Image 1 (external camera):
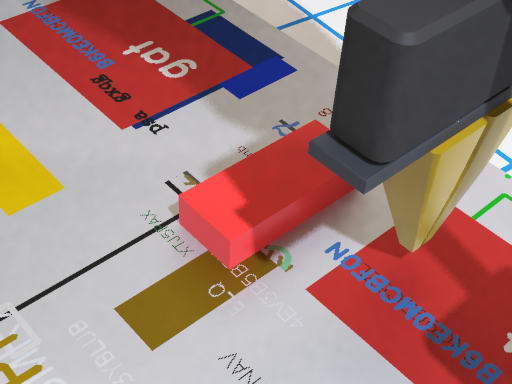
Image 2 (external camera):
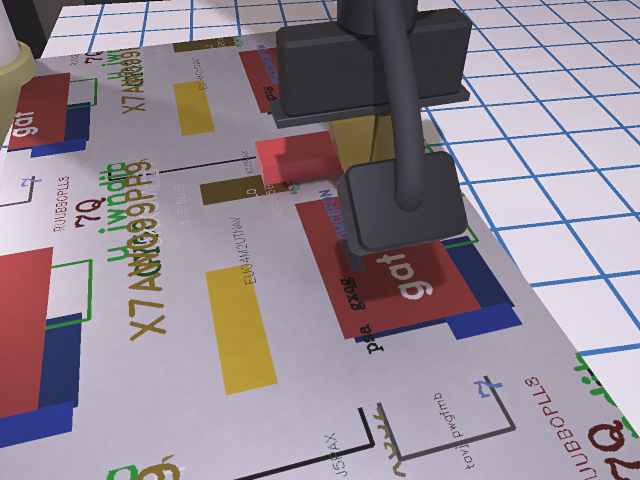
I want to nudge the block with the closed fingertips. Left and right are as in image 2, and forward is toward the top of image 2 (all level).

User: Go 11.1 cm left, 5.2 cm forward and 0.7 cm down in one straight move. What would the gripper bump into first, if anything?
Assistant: The block
